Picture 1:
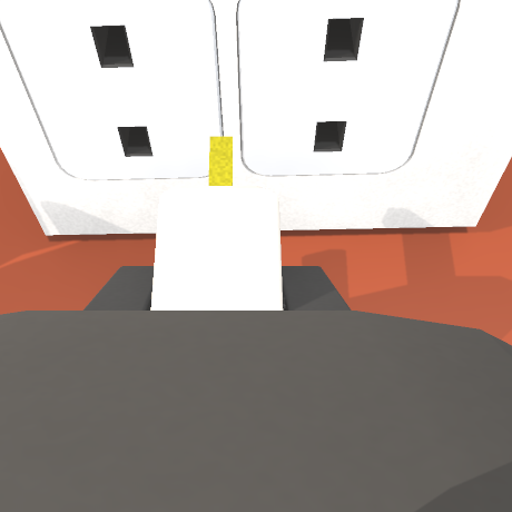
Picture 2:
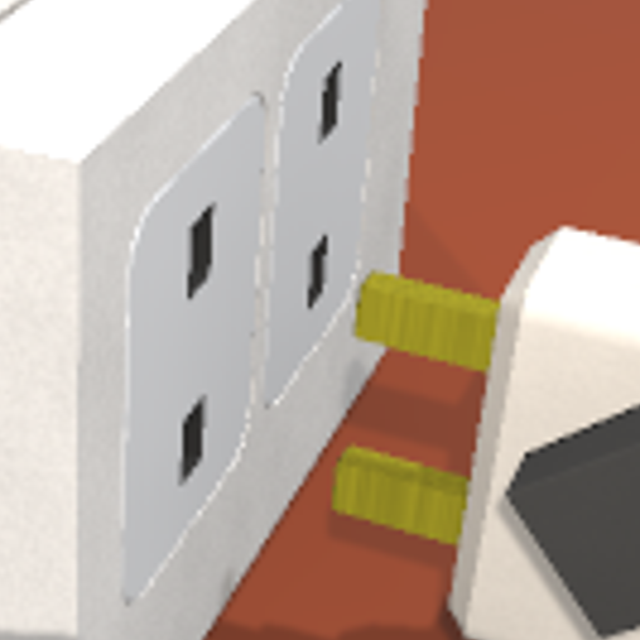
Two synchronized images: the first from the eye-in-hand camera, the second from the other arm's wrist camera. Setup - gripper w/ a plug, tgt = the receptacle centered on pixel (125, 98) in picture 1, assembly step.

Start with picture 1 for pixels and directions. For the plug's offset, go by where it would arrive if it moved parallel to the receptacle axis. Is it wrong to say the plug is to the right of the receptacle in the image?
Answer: No
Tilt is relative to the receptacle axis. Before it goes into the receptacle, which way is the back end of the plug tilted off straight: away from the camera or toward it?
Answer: The back end is tilted 2° away from the camera.
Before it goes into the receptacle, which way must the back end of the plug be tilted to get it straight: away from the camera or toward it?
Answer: The back end must be tilted 2° toward the camera.
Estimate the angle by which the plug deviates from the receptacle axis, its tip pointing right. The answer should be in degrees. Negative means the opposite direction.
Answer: 0
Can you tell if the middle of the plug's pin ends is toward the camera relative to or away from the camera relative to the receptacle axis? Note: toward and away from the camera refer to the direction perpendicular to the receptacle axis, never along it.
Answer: Away
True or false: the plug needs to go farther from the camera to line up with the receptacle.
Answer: False
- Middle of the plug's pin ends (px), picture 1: (222, 186)
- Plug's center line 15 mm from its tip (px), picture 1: (221, 250)
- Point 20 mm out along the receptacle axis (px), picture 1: (115, 180)
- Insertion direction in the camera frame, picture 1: [0.00, -0.88, 0.47]
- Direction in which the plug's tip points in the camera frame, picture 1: [0.00, -0.90, 0.44]
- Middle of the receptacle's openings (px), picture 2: (196, 348)
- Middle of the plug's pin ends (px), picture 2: (348, 392)
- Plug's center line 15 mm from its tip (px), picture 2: (482, 428)
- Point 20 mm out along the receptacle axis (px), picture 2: (388, 394)
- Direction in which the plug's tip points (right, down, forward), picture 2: [-0.92, -0.24, 0.31]
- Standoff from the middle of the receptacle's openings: 11.1 mm
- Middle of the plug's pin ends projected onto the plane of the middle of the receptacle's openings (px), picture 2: (253, 369)
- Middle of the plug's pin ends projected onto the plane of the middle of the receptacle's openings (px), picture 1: (223, 144)
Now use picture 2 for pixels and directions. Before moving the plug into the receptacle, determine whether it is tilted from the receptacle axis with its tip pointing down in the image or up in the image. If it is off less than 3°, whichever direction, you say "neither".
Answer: neither
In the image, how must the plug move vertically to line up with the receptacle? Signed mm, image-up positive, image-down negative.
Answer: +0.7 mm
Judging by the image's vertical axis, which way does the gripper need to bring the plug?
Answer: Up
